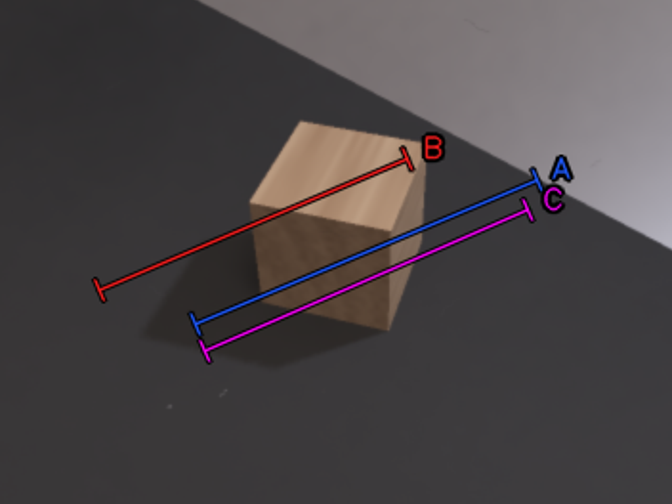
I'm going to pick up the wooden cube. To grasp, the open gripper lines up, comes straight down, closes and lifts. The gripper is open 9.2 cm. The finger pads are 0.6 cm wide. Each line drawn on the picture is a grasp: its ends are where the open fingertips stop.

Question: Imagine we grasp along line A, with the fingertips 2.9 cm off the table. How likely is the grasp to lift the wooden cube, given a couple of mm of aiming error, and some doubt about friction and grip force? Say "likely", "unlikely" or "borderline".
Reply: unlikely
